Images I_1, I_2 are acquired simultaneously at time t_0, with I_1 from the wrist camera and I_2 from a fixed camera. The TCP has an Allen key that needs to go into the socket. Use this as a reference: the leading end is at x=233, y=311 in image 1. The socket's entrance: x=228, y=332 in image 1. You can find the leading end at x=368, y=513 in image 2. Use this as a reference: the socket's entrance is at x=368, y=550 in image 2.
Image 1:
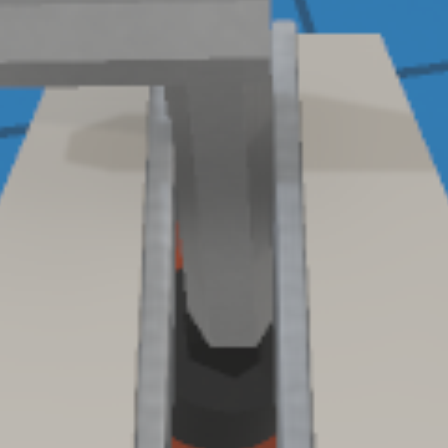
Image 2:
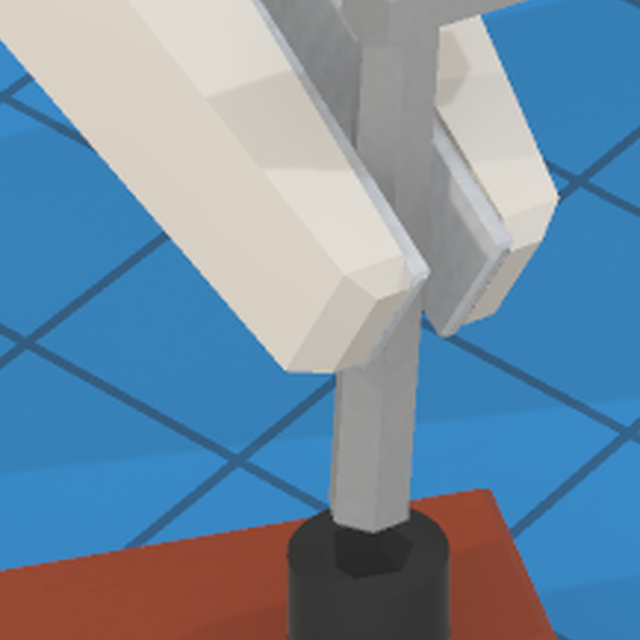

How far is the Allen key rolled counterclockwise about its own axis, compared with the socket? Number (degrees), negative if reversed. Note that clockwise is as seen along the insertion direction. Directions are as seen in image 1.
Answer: 23
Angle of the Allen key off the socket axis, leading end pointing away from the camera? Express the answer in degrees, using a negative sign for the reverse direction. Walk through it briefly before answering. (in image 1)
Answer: Leading end at x=233, y=311
30 mm back along its center line: x=215, y=50
If it were straight, that would be at x=292, y=27
The difference has a component of 36.5 px towards the camera
At about 20.04 px/mm, that's 36.5 / 20.04 = 1.8 mm
Its back end leans asin(1.8 / 30) = 3° that way, so its leading end points away from the camera
Answer: 3
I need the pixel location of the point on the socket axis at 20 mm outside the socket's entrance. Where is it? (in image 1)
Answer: x=264, y=161
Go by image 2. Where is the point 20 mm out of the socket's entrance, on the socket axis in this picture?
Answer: x=364, y=253
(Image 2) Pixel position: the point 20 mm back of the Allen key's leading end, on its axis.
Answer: x=388, y=196
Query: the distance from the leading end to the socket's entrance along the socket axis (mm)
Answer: 2.6
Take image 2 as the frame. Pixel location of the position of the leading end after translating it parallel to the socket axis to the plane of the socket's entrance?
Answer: x=368, y=551
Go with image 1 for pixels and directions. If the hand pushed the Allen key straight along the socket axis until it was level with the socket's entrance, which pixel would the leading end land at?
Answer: x=229, y=331
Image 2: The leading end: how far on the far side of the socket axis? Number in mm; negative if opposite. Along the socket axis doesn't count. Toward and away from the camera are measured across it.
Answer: -0.1
